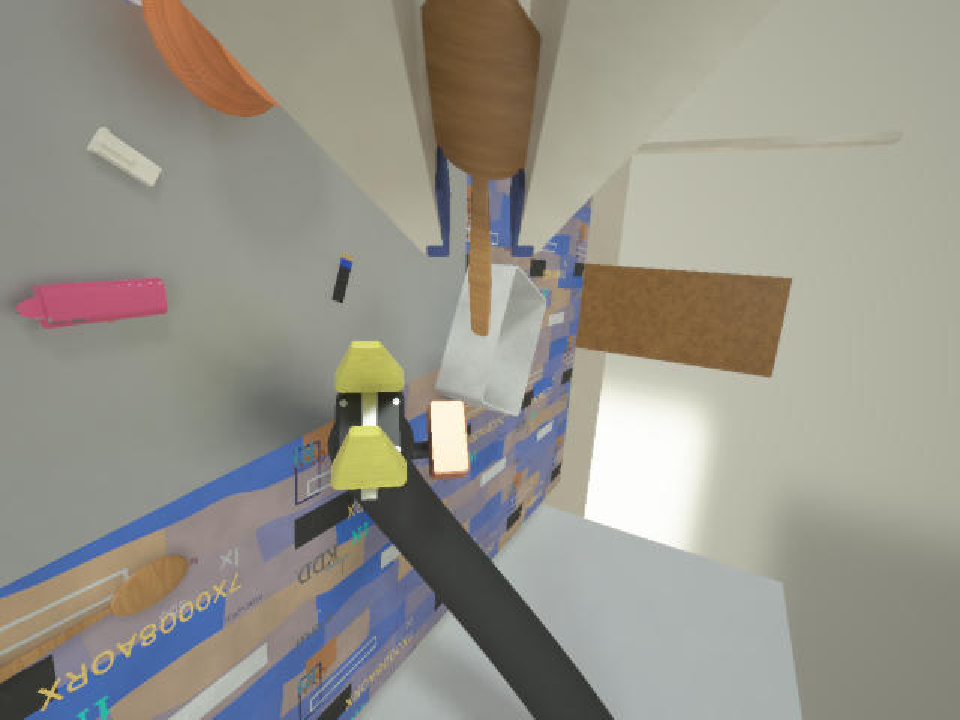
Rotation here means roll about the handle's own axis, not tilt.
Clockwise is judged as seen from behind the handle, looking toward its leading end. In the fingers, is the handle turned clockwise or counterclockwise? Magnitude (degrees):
18° clockwise

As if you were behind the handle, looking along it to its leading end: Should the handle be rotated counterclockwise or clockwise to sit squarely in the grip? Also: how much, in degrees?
18° counterclockwise

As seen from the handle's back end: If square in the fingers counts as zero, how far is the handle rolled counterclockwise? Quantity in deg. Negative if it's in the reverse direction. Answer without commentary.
-18

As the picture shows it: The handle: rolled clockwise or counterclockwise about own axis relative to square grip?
clockwise

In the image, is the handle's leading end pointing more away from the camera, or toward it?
away
